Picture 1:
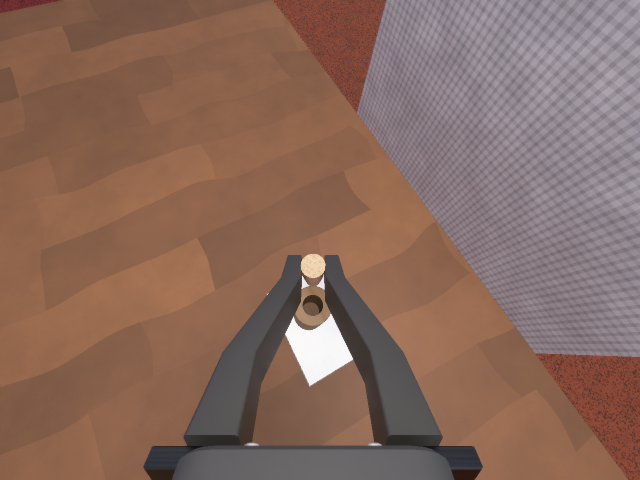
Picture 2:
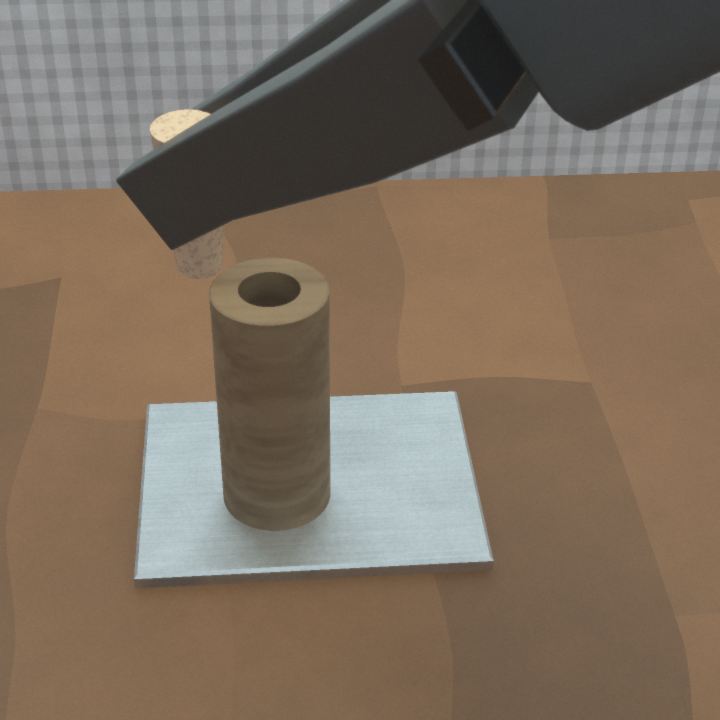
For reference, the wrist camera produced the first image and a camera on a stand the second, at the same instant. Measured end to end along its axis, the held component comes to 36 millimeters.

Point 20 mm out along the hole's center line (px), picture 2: (266, 213)
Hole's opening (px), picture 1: (312, 305)
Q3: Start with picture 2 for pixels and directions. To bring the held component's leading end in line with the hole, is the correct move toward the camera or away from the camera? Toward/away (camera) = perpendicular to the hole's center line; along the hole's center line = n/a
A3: Toward
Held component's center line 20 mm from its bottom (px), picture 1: (313, 272)
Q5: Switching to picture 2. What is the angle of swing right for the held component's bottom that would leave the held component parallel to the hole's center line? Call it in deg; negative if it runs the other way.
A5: -1.6
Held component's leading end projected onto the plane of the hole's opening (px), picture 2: (200, 271)
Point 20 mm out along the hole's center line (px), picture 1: (314, 300)
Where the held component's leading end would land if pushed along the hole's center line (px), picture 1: (312, 279)
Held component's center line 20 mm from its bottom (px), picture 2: (191, 192)
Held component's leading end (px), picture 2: (200, 265)
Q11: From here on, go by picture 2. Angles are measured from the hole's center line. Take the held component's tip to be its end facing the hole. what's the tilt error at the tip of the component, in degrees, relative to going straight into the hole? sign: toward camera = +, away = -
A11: -2.9°
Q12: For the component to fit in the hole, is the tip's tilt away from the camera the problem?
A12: Yes
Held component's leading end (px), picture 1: (313, 279)
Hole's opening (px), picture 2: (269, 289)
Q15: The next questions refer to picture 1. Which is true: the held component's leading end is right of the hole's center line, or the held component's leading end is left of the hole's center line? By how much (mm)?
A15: 0 mm
